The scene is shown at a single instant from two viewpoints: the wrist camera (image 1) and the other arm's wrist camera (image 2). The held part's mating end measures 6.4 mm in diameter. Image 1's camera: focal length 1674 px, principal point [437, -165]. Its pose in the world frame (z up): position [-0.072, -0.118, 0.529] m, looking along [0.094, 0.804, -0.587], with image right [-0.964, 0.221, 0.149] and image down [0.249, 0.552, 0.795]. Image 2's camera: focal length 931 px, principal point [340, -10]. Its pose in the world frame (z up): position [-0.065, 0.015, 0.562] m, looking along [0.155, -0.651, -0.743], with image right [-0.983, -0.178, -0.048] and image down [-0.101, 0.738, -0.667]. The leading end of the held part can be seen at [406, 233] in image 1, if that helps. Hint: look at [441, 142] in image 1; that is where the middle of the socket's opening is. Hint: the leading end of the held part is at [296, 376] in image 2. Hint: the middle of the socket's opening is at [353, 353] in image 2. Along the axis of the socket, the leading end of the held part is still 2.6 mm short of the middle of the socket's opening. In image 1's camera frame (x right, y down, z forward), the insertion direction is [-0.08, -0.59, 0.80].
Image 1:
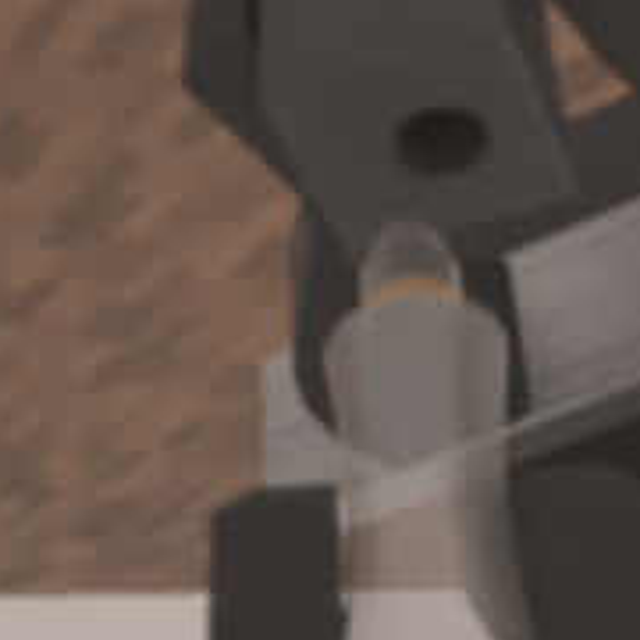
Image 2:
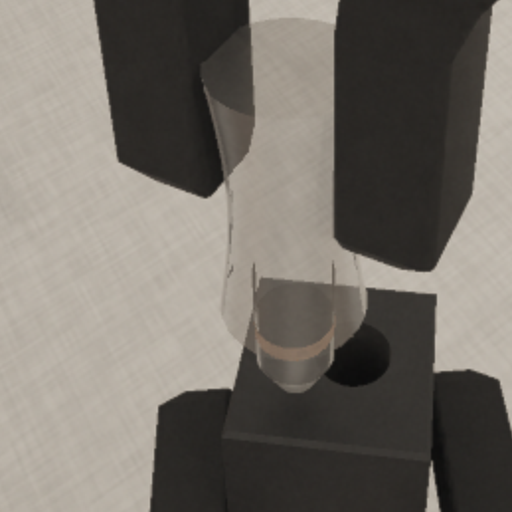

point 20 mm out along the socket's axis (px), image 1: [467, 397]
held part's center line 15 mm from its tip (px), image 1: [421, 425]
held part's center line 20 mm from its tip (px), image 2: [291, 199]
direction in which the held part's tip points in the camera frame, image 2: [-0.01, 0.86, 0.51]
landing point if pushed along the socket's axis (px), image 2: [296, 396]
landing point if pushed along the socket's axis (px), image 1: [404, 204]
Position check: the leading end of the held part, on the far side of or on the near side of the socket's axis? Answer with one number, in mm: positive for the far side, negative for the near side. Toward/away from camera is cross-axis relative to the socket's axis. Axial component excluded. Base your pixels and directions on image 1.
5.9
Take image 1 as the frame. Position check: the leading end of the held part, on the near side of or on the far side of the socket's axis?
far side
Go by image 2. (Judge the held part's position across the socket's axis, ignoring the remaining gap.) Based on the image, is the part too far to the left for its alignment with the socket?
Yes
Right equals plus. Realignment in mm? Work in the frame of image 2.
5.0 mm
